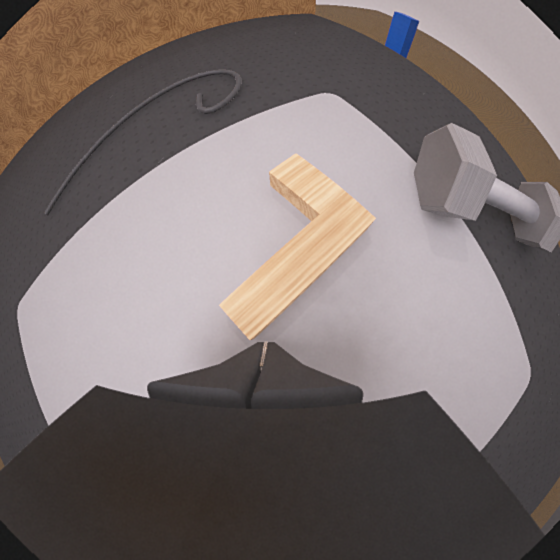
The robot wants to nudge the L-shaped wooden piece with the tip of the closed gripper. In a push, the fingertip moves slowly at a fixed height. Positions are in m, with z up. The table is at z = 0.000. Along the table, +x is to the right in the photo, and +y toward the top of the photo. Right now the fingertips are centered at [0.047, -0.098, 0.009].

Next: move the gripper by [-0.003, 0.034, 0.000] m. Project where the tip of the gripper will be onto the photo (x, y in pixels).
[261, 295]

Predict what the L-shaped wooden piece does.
It slides, and turns clockwise by about 20° (seen from above).
